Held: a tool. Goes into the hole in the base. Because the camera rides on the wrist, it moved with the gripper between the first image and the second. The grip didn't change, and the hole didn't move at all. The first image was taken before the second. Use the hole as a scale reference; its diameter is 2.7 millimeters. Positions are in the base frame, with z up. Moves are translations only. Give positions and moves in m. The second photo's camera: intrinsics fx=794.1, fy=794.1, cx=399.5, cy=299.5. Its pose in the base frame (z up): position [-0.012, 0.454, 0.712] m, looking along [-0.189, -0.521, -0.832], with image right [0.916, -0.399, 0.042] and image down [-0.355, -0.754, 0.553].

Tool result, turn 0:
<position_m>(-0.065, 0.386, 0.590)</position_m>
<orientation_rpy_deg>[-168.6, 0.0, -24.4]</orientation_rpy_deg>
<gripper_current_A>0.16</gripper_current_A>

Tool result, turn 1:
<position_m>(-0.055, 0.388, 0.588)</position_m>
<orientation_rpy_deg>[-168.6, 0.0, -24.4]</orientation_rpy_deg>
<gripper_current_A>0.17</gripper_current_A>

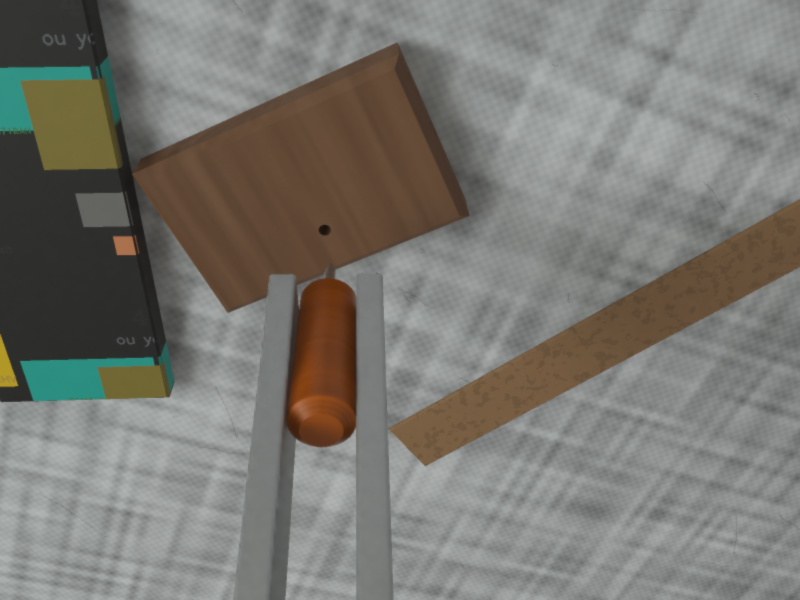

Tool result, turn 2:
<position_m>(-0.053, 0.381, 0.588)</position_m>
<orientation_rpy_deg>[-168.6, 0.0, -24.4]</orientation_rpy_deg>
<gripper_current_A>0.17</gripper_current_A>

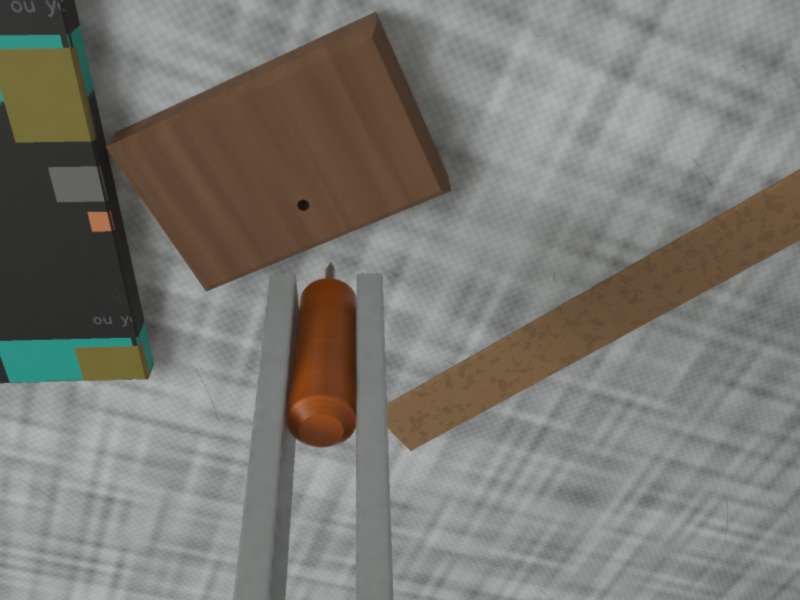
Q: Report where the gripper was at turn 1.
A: (-0.055, 0.388, 0.588)

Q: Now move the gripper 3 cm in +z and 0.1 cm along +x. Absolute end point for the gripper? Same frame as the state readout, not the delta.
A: (-0.052, 0.381, 0.618)

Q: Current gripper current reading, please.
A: 0.17 A
